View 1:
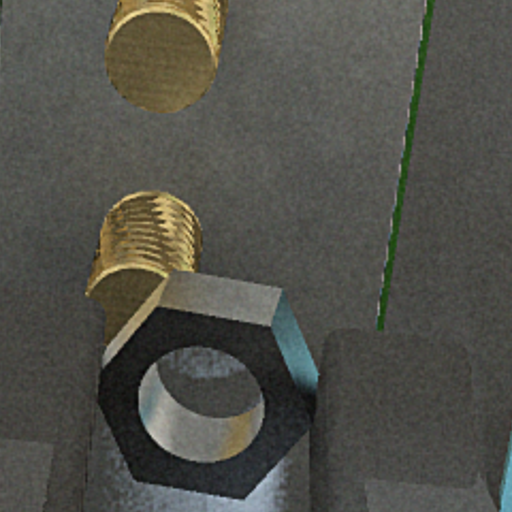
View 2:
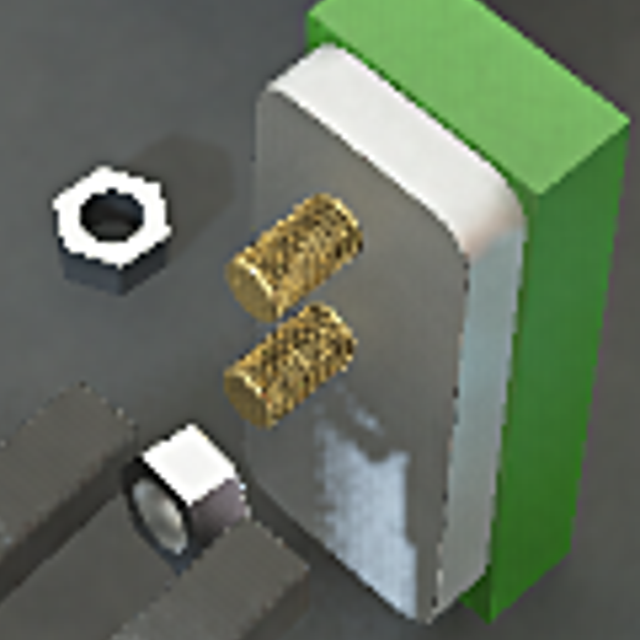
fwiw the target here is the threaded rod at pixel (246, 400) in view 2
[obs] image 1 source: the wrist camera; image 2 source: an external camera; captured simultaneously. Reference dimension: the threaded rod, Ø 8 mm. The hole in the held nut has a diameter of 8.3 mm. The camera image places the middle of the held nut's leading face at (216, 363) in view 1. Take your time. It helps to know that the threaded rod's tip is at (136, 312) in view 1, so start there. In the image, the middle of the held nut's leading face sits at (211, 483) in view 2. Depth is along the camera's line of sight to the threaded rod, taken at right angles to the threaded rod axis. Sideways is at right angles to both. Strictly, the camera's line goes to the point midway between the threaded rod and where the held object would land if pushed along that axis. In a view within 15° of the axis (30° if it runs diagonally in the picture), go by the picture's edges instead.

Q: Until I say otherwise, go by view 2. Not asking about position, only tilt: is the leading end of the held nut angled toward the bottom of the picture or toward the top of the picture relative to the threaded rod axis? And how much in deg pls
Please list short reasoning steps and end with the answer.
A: Leading end at (211, 483)
10 mm back along its center line: (136, 531)
If it were straight, that would be at (142, 540)
The difference has a component of 10.8 px toward the top of the picture
At about 9.66 px/mm, that's 10.8 / 9.66 = 1.1 mm
Its rear end leans asin(1.1 / 10) = 6° that way, so its leading end points toward the bottom of the picture
=> 6° down
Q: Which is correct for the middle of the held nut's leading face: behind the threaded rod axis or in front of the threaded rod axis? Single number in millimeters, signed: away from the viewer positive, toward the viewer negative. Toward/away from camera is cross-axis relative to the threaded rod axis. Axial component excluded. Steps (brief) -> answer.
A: View 2: leading end at (211, 483), threaded rod at (246, 400)
View 1: leading end at (216, 363), threaded rod at (136, 312)
Let g be the gap along the axis, d the offset away from view 2's camera, and s the offset downward in view 2
s ≈ 4.4 mm
In view 2 it looks 8.3 mm out along the axis: 0.91 g + 0.41 d = 8.3
In view 1 it looks 2.2 mm out along the axis: 0.47 g + 0.83 d + 0.29 s = 2.2
Solving: g = 11.6 mm, d = -5.4 mm
=> -5.4
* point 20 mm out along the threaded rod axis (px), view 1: (106, 454)
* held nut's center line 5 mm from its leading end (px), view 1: (205, 393)
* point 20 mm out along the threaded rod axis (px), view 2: (111, 511)
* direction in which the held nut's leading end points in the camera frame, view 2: [0.73, -0.41, 0.54]
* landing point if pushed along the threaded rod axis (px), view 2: (288, 419)
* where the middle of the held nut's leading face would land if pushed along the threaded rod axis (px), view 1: (226, 286)
